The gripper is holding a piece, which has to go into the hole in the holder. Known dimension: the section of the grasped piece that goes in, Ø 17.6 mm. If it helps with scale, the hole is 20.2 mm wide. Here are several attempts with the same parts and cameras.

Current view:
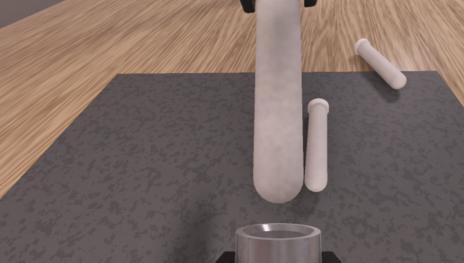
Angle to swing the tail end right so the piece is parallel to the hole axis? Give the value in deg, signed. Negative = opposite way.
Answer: 0

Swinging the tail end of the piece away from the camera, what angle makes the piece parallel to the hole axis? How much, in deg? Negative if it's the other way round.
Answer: 0

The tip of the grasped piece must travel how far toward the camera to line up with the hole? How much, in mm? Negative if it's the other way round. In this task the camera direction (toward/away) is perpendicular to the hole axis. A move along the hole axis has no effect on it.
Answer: 0.0

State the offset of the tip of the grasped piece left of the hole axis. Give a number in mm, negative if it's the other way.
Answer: 0.0
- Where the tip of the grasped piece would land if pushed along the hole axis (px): (278, 230)
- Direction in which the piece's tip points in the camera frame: [0.00, 0.98, -0.19]

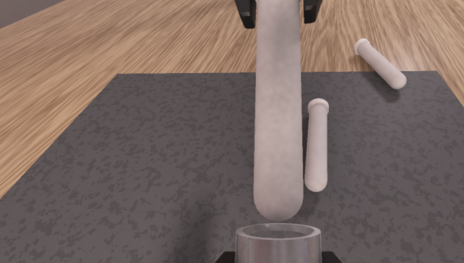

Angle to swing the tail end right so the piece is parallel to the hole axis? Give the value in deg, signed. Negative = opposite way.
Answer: 0

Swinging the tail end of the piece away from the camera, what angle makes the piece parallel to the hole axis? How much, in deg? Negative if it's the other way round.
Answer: 0

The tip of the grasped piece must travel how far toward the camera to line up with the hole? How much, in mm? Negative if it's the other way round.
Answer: 2.0

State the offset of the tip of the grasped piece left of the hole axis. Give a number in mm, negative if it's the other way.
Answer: 0.0
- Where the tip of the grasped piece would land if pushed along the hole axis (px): (278, 228)
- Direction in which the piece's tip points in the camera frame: [0.00, 0.98, -0.19]

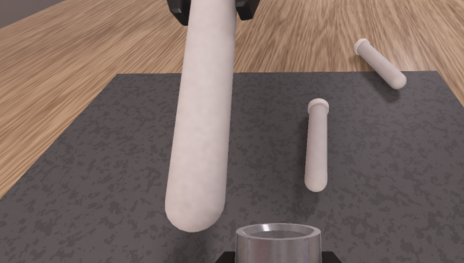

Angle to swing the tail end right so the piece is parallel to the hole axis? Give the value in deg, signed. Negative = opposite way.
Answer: -1

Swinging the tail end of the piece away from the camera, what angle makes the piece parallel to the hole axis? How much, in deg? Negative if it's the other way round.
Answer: -4

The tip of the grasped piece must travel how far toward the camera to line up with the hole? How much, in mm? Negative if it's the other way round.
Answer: -3.5

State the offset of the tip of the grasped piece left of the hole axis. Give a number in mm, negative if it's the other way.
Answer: 26.7
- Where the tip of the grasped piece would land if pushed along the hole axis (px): (193, 235)
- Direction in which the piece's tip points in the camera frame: [0.00, 0.96, -0.26]

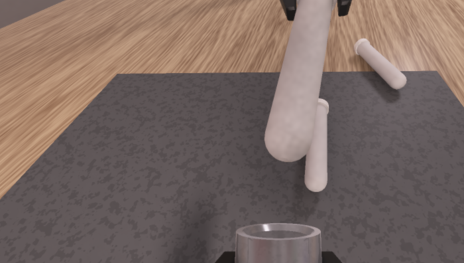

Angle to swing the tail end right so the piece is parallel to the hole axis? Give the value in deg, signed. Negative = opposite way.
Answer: -11

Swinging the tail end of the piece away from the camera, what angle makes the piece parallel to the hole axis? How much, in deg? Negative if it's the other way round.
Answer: -15

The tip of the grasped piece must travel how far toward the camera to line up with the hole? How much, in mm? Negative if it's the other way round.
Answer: -0.4

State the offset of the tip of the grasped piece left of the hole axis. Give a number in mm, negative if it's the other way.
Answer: -1.9
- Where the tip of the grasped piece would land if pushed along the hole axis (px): (284, 230)
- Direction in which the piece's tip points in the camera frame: [-0.20, 0.88, -0.42]

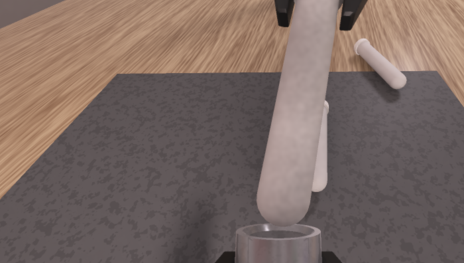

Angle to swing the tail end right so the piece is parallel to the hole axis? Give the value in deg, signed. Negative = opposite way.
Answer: -11

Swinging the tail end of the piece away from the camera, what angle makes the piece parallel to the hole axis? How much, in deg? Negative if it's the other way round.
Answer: -3

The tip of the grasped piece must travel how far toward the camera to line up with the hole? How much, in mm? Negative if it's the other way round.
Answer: -4.0

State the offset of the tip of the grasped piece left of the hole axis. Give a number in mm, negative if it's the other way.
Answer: 0.0
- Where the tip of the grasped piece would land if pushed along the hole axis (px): (278, 232)
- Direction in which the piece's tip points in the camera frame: [-0.18, 0.95, -0.24]

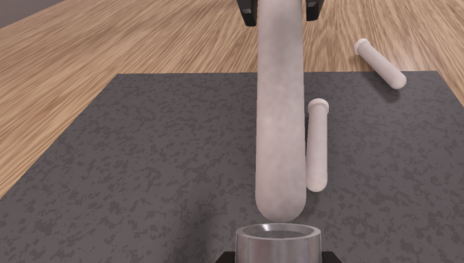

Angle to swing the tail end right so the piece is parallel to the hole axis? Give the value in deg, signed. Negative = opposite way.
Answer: 0

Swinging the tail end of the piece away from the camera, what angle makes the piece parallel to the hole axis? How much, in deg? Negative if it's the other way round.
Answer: 0

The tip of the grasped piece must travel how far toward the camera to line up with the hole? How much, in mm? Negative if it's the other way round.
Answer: 0.2

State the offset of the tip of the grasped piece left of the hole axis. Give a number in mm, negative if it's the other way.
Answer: -0.8
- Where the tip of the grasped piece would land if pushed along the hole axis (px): (280, 229)
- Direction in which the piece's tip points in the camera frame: [0.00, 0.98, -0.19]

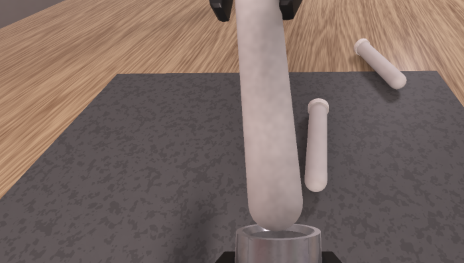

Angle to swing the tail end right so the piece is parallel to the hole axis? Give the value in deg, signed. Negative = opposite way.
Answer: 5

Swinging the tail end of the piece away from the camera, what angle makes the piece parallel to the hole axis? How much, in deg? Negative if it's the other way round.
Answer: -1

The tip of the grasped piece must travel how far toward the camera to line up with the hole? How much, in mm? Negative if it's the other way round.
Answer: -5.0

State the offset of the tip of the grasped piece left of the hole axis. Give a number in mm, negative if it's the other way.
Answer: 0.1
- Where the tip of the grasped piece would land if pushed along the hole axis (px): (278, 233)
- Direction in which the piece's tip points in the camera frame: [0.09, 0.97, -0.20]

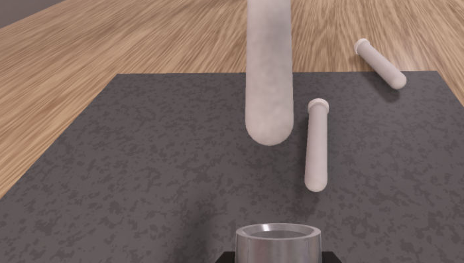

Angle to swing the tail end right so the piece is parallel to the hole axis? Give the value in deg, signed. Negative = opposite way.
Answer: 1

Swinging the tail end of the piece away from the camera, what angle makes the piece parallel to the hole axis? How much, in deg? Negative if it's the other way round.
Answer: 0

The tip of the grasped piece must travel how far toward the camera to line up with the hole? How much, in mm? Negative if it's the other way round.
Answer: -0.5

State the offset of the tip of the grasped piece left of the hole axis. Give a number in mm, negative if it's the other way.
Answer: 3.1
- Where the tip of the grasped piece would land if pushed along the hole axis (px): (269, 230)
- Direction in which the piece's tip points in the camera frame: [0.01, 0.98, -0.19]
